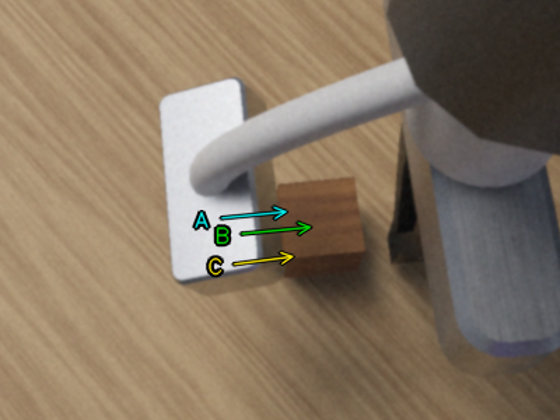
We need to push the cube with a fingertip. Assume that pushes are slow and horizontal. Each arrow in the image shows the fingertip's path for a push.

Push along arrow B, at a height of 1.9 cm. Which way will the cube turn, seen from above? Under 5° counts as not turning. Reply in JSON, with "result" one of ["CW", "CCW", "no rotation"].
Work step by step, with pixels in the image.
The push goes from [241, 233] to [309, 227].
In the image, it goes mostly right.
The center of mass is at [318, 228].
The push's line passes through the center of mass.
Pushing right, through the center of mass, slides it with almost no turn.
Answer: {"result": "no rotation"}
